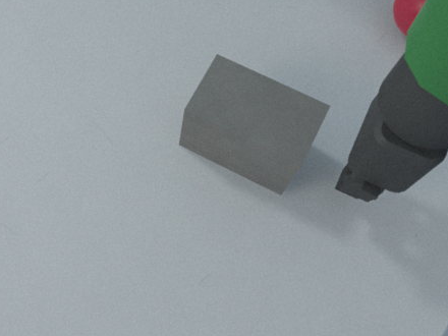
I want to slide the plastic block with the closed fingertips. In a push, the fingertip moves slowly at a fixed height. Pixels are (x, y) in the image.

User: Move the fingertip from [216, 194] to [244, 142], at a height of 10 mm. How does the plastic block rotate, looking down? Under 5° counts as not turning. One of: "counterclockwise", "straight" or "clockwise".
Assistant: straight
